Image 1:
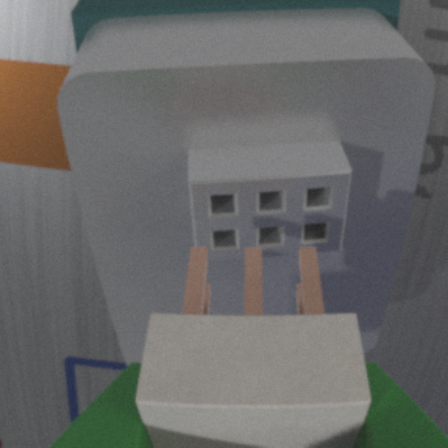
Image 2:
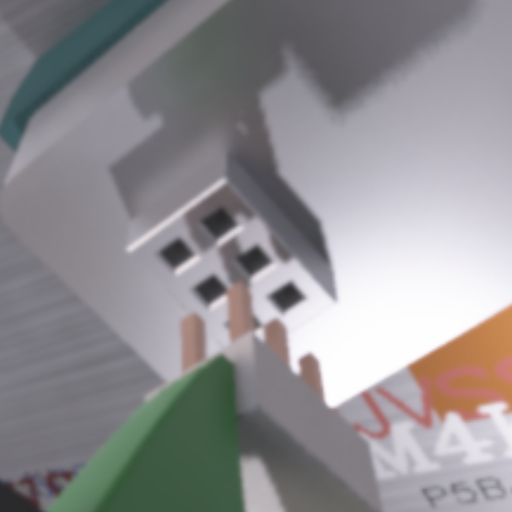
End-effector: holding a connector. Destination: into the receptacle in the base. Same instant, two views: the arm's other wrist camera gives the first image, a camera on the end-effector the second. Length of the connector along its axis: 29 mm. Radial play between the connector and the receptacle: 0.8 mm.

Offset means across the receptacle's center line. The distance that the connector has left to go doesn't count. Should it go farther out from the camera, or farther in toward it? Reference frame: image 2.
Farther in toward the camera, 3.3 mm.
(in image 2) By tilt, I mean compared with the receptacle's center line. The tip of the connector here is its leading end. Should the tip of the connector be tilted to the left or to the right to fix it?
The tip should be tilted to the right.
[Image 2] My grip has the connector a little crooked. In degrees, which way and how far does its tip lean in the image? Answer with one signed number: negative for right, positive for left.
3°
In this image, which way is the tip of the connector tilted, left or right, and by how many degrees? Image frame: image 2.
Left, 3 degrees
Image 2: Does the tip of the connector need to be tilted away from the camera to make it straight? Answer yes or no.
yes
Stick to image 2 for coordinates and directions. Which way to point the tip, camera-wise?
Away from the camera.
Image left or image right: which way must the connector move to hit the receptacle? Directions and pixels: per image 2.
Image left
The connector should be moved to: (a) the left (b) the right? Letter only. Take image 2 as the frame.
a
